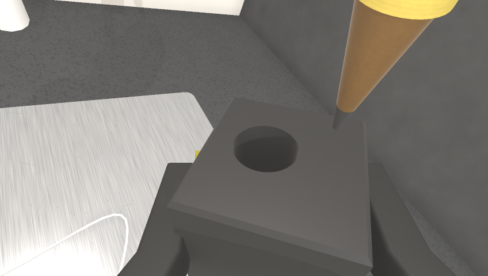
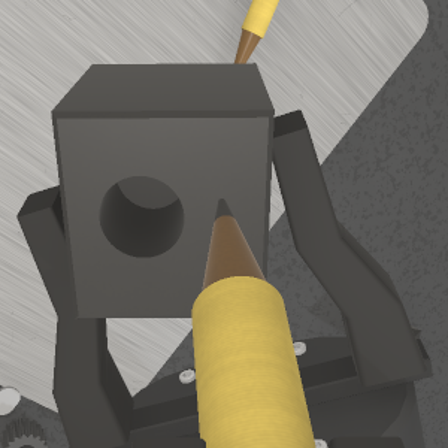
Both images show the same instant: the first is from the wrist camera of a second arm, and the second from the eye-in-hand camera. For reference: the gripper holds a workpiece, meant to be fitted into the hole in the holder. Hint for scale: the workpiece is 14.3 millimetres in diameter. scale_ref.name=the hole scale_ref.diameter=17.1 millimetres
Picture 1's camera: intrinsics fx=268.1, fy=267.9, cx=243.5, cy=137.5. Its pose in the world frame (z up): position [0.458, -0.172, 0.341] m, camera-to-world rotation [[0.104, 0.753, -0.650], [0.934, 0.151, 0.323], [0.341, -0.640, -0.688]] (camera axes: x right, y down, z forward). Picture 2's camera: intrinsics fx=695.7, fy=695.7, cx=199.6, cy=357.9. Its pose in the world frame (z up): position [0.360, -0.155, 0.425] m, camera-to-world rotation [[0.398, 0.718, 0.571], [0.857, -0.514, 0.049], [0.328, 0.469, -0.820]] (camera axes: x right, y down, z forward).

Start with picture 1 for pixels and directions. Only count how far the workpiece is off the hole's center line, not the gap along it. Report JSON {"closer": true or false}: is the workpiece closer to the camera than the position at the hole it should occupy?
{"closer": false}
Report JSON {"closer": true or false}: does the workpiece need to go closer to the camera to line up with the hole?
{"closer": true}
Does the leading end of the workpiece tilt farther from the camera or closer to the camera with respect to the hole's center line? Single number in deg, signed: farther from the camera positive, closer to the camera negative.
12
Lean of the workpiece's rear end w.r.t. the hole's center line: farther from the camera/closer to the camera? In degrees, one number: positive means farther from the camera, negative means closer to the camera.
-12
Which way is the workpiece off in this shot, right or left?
It's off to the right.
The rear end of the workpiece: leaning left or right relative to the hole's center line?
Right
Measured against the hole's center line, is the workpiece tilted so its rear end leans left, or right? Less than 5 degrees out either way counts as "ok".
ok
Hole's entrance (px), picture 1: [265, 147]
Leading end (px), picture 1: [335, 127]
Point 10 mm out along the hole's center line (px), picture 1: [268, 116]
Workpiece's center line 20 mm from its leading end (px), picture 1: [366, 61]
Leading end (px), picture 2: [221, 201]
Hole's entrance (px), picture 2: [141, 218]
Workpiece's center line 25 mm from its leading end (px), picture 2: [233, 283]
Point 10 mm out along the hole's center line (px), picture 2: [137, 236]
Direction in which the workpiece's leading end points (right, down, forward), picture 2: [-0.05, -0.69, 0.72]
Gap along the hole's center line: 6 mm
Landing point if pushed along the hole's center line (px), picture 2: [221, 191]
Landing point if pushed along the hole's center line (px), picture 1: [329, 146]
